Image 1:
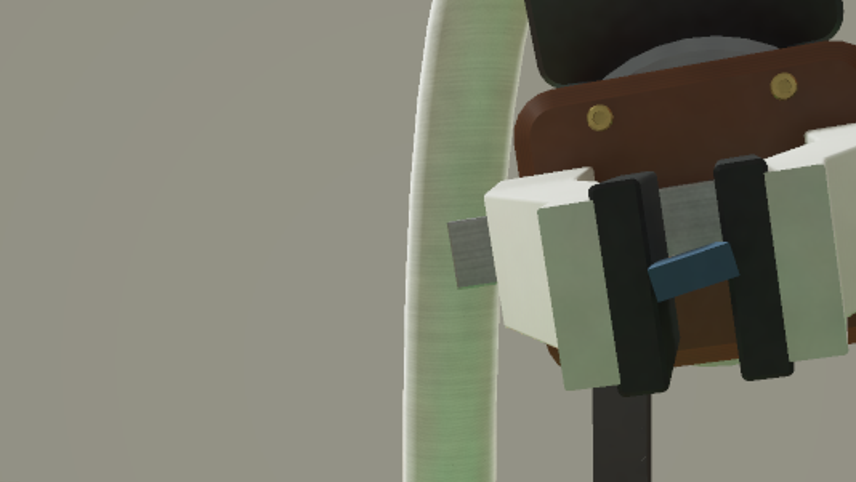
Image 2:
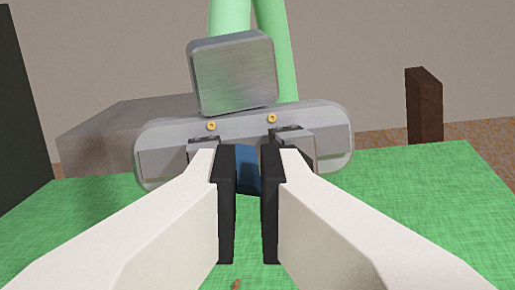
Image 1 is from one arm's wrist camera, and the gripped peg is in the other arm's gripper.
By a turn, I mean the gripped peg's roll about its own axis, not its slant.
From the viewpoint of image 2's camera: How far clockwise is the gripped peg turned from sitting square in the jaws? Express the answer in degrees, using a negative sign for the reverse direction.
+10
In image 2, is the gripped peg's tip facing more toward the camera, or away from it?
Away
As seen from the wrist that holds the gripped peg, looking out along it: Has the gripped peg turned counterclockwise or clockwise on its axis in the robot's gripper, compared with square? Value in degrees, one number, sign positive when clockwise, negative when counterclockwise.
+10
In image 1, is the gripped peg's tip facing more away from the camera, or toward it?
Toward
